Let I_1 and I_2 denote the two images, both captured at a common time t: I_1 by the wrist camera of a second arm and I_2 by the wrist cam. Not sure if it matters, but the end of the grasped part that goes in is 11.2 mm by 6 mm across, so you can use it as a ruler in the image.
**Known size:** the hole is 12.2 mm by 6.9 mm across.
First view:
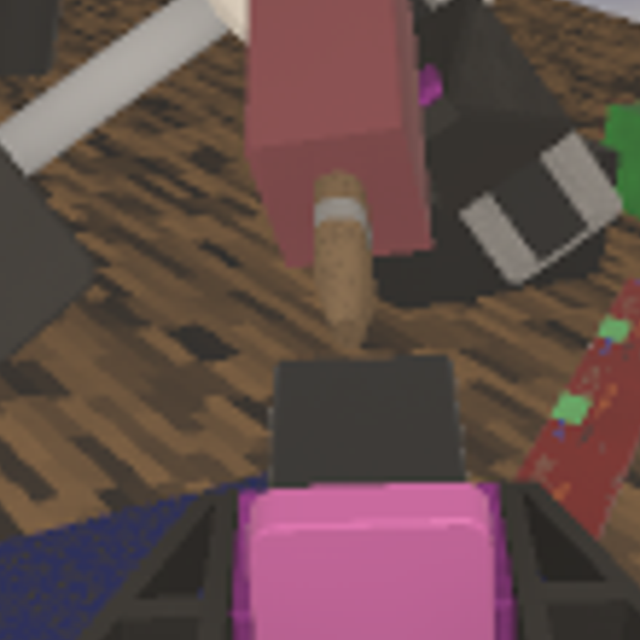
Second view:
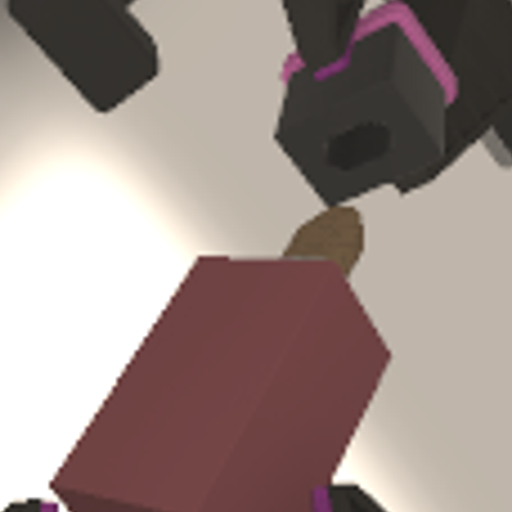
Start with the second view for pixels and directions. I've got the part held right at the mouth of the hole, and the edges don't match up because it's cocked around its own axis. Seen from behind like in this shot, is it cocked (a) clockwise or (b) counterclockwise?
a
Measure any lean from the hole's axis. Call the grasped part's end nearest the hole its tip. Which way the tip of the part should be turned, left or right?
It should be turned to the left.
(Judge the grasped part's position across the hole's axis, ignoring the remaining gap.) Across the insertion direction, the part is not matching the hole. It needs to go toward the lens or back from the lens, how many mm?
Back from the lens, 2 mm.
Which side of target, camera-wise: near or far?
Near.
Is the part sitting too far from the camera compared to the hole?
No
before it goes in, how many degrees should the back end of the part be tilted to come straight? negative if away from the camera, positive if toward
+13.9°
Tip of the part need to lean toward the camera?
No
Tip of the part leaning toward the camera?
Yes
